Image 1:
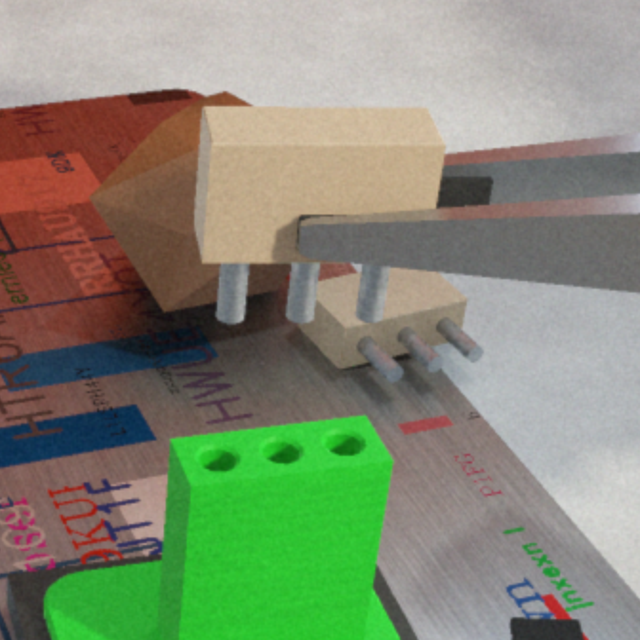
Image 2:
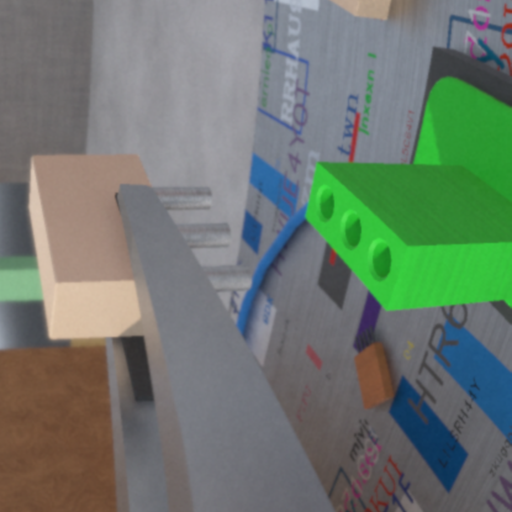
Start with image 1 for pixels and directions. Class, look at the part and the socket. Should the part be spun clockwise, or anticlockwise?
anticlockwise
